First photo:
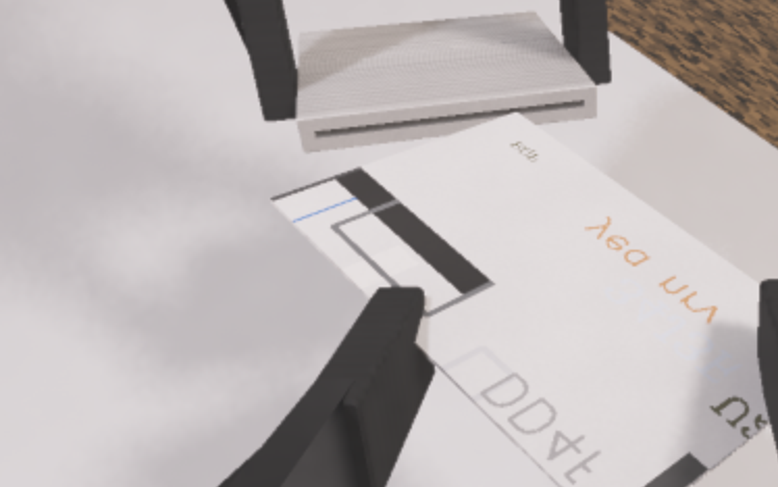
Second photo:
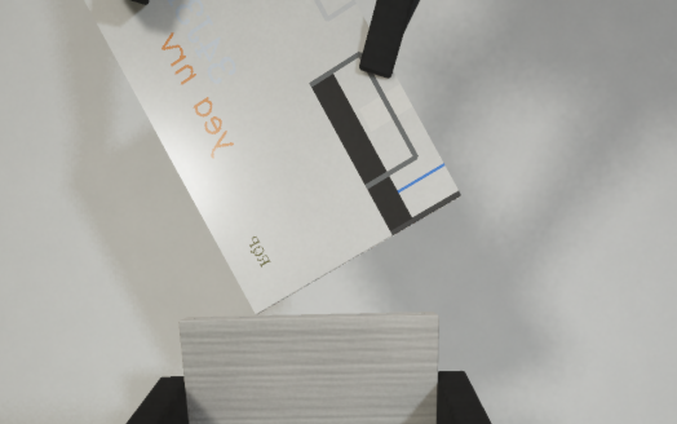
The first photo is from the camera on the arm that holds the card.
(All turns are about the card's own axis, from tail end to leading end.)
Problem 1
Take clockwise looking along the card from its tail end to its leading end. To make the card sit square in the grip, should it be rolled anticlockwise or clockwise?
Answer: Anticlockwise
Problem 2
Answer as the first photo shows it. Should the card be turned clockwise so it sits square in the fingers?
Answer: No
